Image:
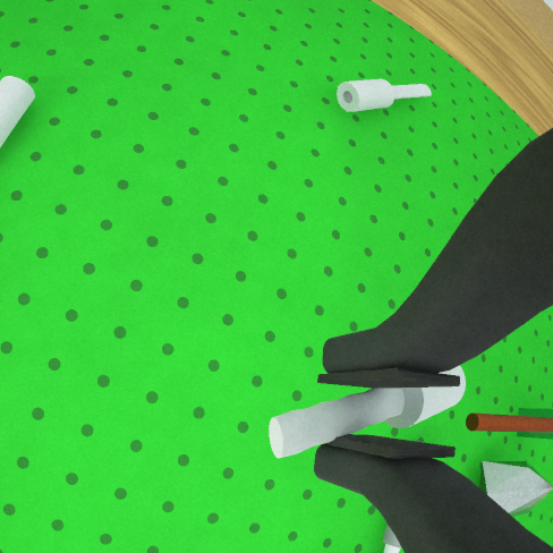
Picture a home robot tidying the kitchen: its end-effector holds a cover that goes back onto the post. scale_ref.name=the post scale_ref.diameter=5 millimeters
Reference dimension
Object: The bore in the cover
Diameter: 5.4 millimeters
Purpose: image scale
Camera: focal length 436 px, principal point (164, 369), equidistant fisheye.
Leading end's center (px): (443, 381)
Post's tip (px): (472, 421)
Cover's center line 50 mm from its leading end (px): (320, 424)
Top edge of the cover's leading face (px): (442, 355)
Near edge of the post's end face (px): (478, 422)
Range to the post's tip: 13.0 cm
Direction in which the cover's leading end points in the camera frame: [0.88, -0.13, 0.45]

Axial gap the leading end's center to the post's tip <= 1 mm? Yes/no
No
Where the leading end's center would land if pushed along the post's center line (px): (474, 385)

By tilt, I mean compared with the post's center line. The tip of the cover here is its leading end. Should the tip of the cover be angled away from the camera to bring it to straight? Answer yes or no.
no

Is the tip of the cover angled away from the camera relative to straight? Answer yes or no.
yes

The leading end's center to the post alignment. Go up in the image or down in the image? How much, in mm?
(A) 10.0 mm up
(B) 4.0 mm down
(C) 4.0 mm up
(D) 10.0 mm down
D

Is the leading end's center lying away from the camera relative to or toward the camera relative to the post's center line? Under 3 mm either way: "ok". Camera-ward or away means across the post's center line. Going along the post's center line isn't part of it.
ok

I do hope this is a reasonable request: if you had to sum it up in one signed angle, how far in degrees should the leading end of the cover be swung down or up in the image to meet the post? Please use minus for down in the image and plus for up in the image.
-13°

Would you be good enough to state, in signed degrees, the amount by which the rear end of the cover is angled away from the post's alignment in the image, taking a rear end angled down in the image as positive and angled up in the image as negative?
+13°
